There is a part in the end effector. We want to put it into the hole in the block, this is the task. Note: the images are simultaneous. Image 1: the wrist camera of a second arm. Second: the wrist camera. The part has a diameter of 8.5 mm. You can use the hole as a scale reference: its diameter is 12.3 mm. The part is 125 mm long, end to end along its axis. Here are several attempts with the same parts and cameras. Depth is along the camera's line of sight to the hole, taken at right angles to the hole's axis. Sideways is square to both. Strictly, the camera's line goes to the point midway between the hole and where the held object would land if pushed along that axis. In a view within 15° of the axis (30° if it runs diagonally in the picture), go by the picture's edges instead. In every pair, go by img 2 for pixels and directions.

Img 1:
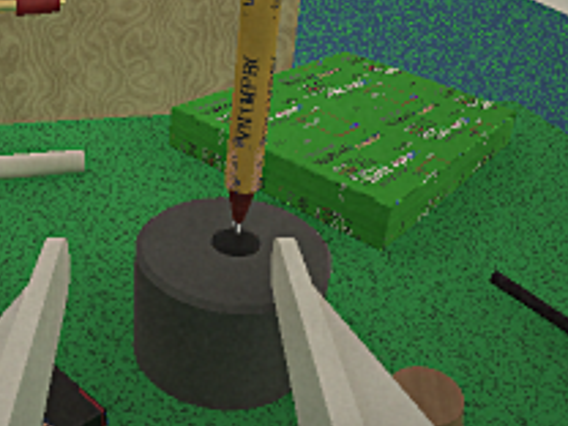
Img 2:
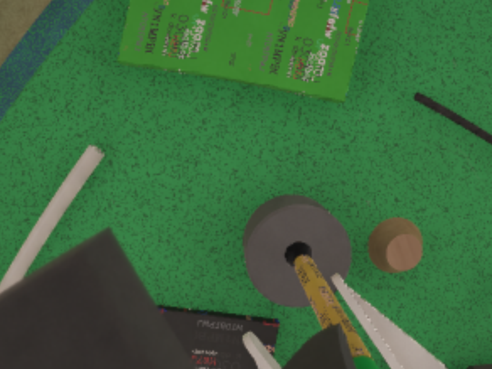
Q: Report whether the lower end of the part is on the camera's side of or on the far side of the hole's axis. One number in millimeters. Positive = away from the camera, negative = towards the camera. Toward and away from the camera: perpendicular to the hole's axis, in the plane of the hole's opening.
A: 0.0
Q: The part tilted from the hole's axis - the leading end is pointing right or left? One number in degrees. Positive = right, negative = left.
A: 0
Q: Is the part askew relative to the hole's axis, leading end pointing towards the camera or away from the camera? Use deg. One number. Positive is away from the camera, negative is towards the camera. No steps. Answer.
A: 0

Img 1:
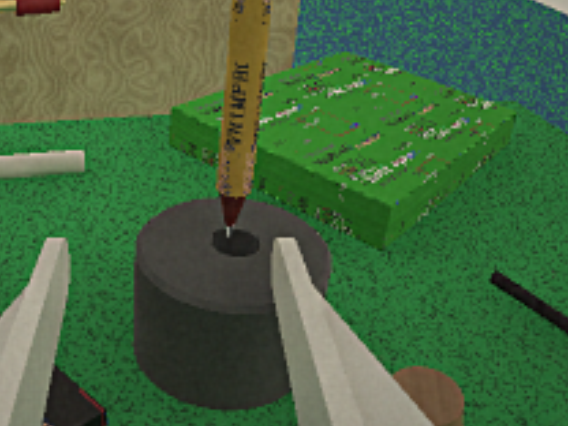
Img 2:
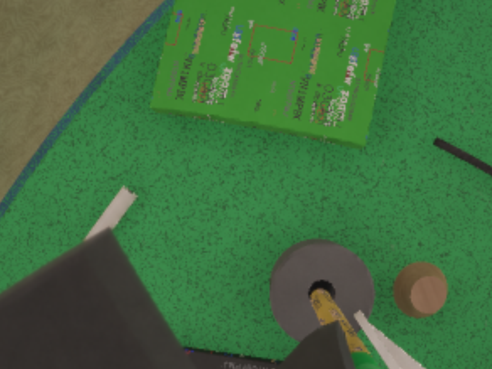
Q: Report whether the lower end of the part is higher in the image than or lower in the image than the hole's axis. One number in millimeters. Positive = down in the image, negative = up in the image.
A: -0.1
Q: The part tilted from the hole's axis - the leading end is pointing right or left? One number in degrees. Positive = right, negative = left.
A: 0
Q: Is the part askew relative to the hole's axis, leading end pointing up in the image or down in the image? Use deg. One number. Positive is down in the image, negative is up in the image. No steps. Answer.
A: 0
